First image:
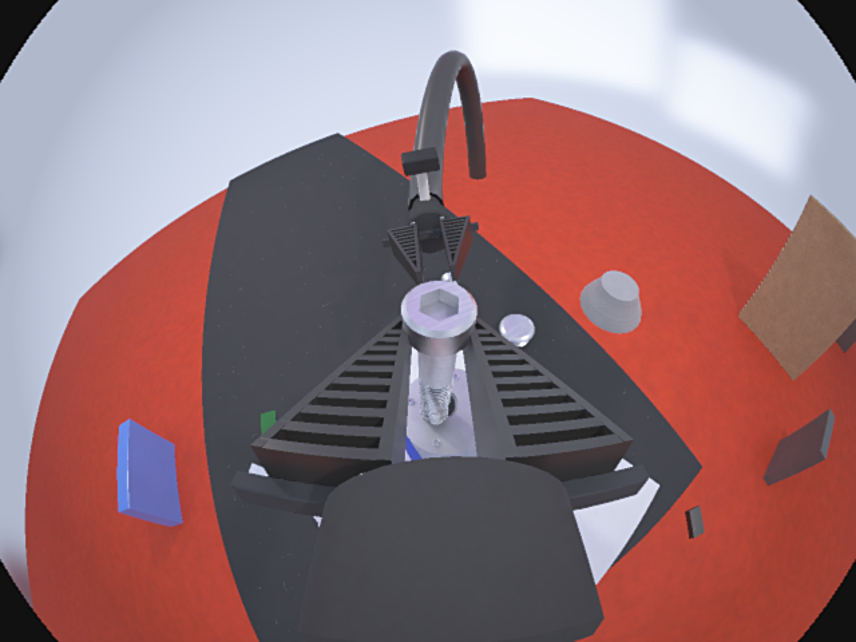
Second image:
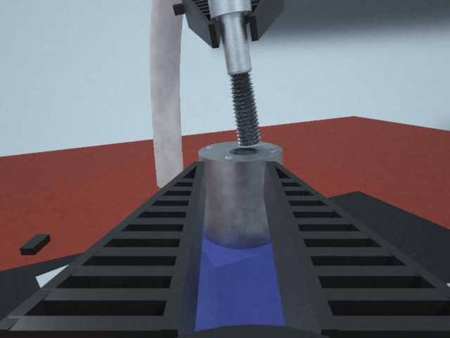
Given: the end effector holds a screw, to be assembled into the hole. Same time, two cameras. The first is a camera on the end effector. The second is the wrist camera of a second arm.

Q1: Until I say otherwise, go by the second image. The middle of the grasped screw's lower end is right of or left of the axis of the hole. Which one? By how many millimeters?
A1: right, 5.1 mm

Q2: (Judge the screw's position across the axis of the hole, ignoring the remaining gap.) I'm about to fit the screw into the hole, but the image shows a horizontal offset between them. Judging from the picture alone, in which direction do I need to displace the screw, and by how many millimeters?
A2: Left, 5.1 mm.

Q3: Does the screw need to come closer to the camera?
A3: Yes.

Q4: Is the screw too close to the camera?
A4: No.

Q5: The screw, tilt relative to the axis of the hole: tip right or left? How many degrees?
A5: right, 7°

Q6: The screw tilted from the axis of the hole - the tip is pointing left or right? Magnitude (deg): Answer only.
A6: right, 7°
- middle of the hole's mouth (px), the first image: (441,403)
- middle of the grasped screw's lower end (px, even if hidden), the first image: (434,412)
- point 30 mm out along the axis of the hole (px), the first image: (437,386)
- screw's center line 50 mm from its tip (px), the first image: (435,380)
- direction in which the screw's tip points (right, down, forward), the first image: [0.00, 0.63, 0.78]
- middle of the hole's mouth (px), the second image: (244,151)
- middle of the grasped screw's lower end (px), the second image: (250,145)
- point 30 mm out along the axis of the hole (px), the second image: (243,114)
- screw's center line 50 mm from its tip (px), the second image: (241,83)
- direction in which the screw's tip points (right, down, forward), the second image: [0.16, 0.94, 0.29]
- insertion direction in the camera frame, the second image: [0.04, 0.95, 0.30]
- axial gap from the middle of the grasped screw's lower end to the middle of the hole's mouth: 3.3 mm
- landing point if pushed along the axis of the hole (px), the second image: (250,148)
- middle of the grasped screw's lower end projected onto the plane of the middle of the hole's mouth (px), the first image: (434,414)
